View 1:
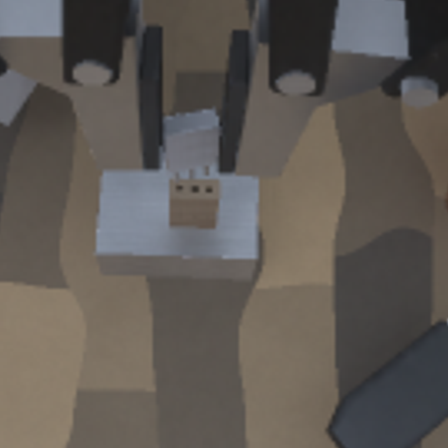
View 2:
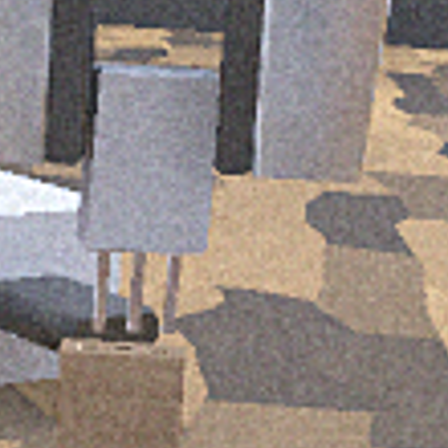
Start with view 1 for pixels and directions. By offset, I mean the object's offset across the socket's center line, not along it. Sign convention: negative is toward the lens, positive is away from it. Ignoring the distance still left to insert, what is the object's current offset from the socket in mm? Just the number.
1.5

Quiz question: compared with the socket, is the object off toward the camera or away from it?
Away from it

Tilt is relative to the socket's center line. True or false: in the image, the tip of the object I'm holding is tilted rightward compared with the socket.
True

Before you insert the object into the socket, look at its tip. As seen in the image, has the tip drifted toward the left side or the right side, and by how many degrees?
The right side, 2 degrees

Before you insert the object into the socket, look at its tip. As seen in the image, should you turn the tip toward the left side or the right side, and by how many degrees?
The left side, 2 degrees

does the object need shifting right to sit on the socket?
yes

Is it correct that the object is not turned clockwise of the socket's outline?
Yes

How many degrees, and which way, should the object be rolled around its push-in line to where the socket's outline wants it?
15° clockwise.

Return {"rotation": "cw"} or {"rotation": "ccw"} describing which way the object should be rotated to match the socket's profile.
{"rotation": "cw"}

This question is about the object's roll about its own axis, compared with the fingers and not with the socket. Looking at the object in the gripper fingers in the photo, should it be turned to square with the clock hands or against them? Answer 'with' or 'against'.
with

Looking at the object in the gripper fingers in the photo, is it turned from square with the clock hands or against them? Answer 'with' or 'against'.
against
